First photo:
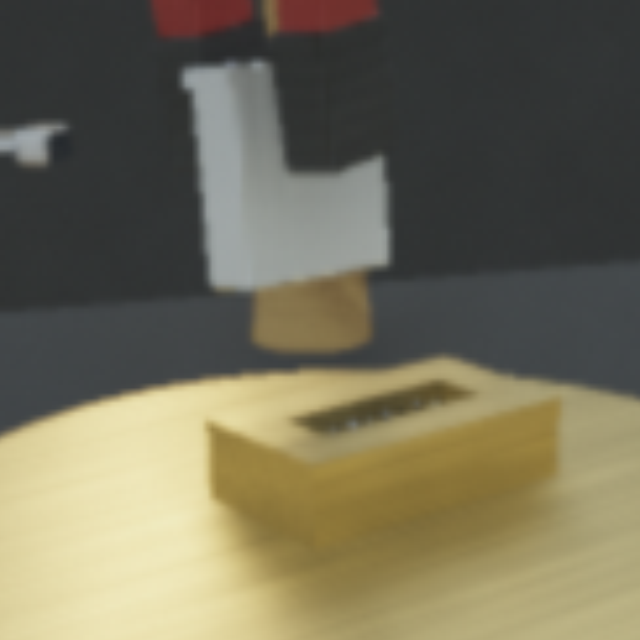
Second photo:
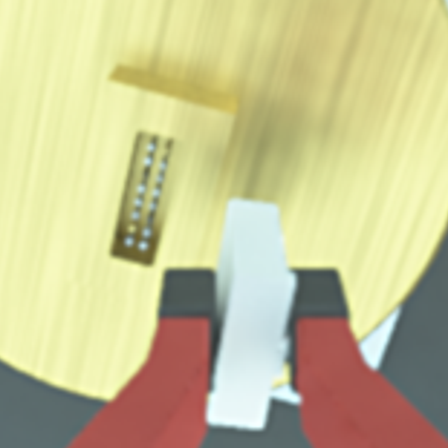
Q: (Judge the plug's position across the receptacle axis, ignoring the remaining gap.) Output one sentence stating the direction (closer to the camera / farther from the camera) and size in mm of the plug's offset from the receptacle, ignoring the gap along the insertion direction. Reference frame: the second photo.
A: The plug is 1.2 mm farther from the camera.
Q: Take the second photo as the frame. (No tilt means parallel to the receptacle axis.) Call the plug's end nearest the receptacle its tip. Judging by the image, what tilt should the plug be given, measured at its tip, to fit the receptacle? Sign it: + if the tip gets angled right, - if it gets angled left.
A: 7.3°
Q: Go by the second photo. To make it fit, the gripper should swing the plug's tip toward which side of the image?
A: Right
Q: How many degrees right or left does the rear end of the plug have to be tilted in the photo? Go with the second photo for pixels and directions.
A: 7.3° left.
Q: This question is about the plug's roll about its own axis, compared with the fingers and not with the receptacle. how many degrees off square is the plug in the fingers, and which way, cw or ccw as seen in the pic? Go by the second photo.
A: 9.3° cw
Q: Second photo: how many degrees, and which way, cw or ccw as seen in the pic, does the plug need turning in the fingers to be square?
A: 9.3° ccw
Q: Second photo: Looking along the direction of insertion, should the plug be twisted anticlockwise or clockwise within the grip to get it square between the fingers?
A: anticlockwise
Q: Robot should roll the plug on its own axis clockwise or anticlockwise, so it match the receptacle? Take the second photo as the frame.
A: clockwise
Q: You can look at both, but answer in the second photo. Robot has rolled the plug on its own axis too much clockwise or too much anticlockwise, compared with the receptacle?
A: anticlockwise
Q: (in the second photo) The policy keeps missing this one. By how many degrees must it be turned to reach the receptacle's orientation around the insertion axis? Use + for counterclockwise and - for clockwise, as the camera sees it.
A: -5.2°
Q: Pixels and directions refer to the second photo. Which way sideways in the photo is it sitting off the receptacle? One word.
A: right
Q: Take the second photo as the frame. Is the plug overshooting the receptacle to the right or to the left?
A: right
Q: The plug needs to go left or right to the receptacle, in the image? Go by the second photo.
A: Left
